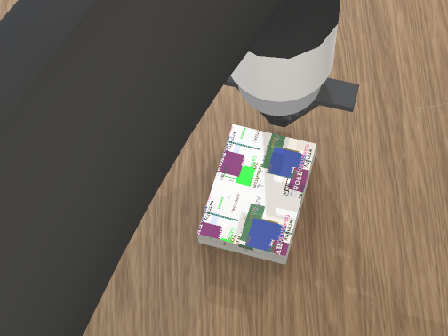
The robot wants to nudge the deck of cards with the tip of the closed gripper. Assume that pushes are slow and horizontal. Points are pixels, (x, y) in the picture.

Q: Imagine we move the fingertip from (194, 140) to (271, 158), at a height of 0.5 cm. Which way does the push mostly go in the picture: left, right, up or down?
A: right

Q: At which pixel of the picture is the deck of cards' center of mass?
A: (258, 192)

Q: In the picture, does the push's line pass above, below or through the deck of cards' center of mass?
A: Above it

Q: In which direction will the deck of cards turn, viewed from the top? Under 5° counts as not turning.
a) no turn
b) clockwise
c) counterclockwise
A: b
